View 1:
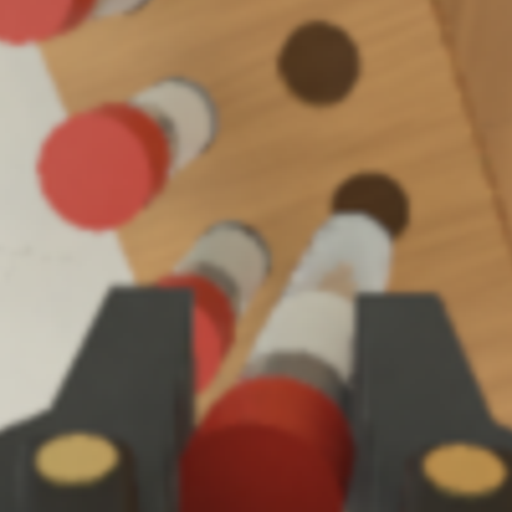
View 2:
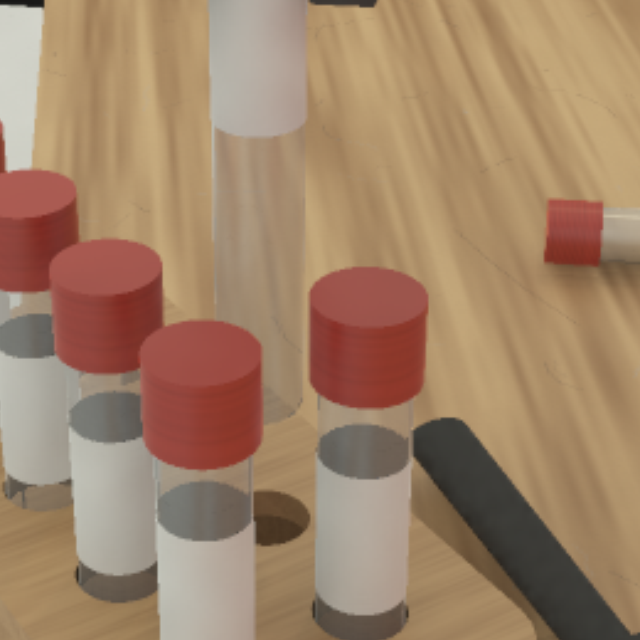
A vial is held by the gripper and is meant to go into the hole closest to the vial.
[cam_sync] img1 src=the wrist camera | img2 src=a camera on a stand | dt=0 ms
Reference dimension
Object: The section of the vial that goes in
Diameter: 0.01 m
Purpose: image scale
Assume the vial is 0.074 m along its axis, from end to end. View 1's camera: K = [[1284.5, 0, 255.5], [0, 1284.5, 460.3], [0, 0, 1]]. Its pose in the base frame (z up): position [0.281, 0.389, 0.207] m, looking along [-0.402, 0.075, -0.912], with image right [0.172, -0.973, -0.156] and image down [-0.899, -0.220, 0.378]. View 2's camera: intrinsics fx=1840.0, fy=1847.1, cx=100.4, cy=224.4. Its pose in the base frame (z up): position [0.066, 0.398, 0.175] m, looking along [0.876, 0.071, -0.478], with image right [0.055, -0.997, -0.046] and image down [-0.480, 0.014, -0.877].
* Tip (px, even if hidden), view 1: (351, 253)
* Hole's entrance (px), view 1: (369, 212)
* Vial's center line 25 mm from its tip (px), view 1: (329, 310)
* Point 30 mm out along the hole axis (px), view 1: (349, 266)
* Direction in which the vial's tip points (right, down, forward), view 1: [0.16, -0.38, 0.91]
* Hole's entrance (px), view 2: (265, 517)
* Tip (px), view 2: (260, 402)
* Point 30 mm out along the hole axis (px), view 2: (264, 304)
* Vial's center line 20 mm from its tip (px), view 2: (259, 251)
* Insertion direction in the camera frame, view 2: [0.05, 0.88, 0.48]
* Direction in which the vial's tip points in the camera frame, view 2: [0.05, 0.88, 0.48]
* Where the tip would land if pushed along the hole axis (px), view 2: (260, 525)
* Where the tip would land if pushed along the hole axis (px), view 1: (362, 222)

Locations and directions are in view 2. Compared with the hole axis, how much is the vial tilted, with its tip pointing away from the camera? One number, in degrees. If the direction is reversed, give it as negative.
0

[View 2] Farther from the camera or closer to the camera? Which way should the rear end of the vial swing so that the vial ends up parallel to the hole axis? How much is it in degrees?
0°

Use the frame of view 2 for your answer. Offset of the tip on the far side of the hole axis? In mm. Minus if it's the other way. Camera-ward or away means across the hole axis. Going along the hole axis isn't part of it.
-1.6

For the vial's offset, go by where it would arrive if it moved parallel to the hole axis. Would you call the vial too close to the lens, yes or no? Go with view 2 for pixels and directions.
Yes

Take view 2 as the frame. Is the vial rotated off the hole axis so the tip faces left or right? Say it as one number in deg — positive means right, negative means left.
0
